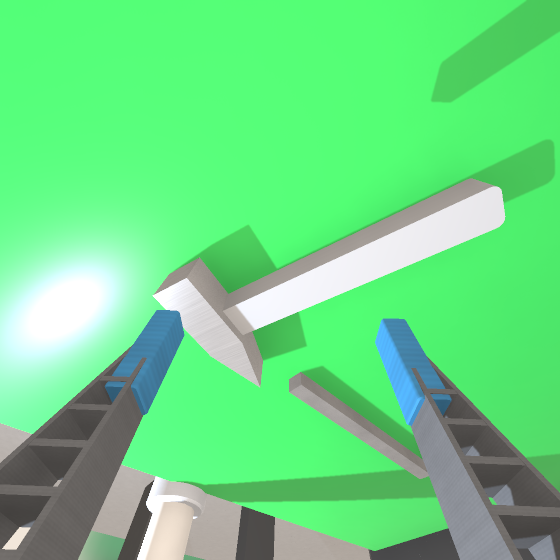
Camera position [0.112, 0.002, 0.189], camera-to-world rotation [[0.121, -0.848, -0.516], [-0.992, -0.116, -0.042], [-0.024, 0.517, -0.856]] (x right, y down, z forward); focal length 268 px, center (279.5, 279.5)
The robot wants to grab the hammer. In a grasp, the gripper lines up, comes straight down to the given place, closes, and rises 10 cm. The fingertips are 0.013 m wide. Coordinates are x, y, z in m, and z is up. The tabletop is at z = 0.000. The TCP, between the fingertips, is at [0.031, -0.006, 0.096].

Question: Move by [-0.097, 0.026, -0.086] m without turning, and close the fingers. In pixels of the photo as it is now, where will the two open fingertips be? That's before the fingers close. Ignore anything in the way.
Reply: [192, 340] and [289, 344]

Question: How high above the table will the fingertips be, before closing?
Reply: 0.010 m

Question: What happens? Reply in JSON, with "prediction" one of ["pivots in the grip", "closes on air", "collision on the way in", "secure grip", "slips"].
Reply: {"prediction": "pivots in the grip"}

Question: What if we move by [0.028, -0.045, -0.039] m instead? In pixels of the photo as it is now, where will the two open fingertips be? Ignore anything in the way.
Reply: [288, 245] and [455, 251]

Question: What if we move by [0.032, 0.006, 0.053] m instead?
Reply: [68, 365] and [463, 380]
